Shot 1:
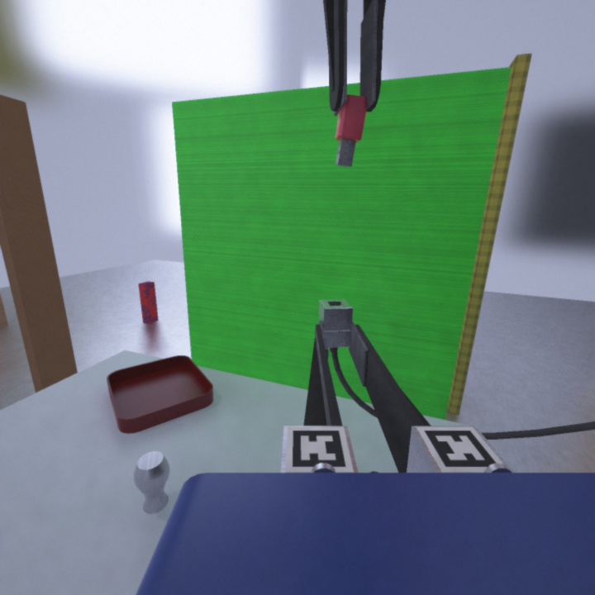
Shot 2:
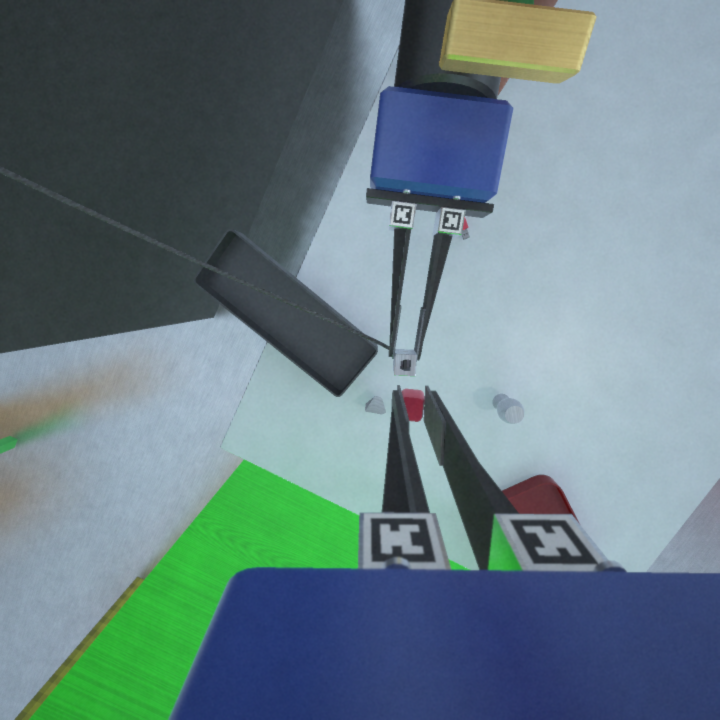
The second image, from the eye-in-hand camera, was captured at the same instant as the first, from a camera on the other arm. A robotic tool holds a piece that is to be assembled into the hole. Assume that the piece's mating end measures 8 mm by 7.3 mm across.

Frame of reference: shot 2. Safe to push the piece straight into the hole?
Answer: Not yet. Swing the piece's rear end 6° right and 5° down in the image, pivoting on its leading end. Move the piece 2.2 mm right and 2.6 mm up in the image. Then guide it straight in.
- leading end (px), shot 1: (343, 166)
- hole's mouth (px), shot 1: (335, 303)
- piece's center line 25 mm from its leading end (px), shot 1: (352, 110)
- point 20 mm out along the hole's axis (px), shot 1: (336, 269)
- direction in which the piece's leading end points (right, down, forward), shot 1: [-0.12, 0.93, 0.35]
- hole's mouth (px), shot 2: (405, 365)
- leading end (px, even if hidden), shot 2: (412, 396)
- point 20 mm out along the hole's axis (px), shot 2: (407, 371)
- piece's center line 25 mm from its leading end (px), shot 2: (411, 407)
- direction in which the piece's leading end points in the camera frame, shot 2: [0.15, -0.10, 0.98]
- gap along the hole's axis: 73.2 mm
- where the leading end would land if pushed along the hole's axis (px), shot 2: (402, 368)
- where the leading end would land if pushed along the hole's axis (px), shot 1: (338, 302)
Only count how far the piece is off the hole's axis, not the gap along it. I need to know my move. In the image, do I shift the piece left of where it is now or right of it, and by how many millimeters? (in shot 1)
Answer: Left of it, 1.4 mm
